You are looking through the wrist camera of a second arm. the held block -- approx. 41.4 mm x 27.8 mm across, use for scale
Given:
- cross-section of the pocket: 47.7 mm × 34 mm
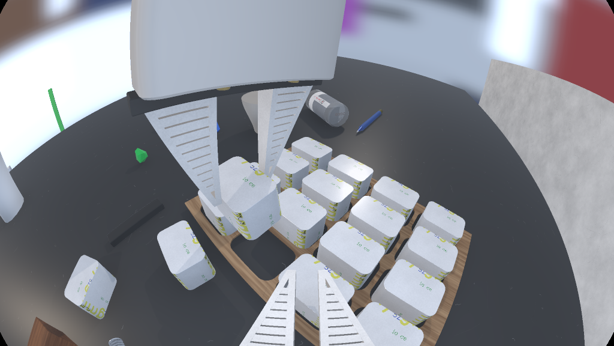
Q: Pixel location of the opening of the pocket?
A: (261, 249)
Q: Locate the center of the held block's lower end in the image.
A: (247, 210)
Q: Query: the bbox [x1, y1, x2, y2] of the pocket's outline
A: [226, 220, 300, 285]
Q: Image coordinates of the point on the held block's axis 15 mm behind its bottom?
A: (242, 194)
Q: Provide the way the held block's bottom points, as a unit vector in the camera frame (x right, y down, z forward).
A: [0.01, 0.74, 0.67]
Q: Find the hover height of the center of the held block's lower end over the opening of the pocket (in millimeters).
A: 37.7
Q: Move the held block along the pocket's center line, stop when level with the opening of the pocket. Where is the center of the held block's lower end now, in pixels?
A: (254, 243)
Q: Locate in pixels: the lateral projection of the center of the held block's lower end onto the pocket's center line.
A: (255, 217)
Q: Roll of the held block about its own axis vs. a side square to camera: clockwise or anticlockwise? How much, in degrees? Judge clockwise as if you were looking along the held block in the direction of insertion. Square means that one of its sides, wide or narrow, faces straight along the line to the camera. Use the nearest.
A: 22° anticlockwise
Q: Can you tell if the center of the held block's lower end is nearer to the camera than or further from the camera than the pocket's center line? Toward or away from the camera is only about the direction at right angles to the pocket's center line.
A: Further
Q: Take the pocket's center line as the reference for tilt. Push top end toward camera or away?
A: away
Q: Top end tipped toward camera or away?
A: toward
